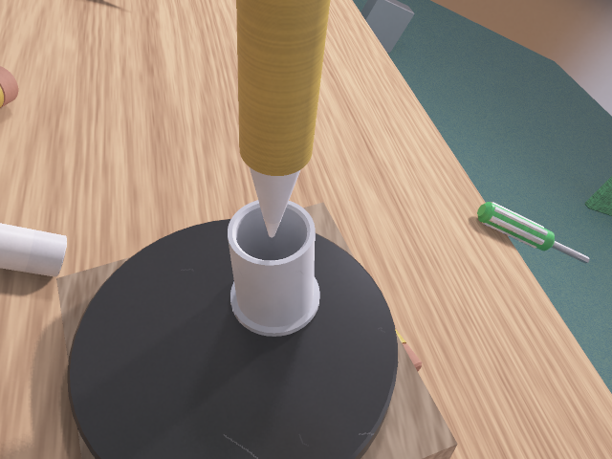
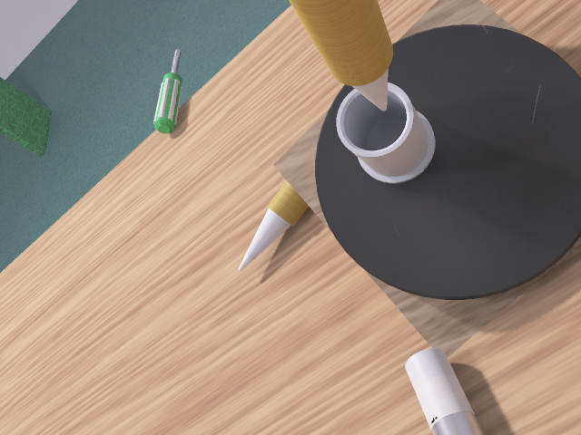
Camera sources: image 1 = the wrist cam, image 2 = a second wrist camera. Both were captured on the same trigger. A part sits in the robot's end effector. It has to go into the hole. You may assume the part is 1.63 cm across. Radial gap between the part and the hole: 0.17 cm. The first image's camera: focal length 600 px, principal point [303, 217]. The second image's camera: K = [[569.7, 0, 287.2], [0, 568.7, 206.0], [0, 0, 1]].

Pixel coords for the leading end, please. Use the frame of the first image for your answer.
[271, 234]
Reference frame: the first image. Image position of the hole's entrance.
[271, 230]
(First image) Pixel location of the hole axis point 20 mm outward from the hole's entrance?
[268, 178]
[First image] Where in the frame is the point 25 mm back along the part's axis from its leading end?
[274, 172]
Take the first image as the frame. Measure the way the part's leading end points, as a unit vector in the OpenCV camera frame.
[-0.07, 0.60, 0.79]
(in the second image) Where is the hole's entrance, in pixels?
[373, 118]
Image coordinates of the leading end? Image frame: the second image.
[384, 108]
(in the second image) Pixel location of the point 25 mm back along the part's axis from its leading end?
[366, 70]
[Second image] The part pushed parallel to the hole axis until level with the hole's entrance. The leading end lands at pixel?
[386, 111]
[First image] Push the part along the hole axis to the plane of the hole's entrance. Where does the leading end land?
[272, 242]
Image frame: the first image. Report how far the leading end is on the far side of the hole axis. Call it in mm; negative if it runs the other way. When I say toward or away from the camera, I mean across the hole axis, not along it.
-4.3
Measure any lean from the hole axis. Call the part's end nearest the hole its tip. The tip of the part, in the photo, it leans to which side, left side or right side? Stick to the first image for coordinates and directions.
left
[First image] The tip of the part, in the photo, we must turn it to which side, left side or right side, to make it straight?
right
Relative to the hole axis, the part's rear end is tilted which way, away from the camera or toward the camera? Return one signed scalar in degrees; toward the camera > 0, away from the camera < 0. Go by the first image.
4
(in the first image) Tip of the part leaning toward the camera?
No
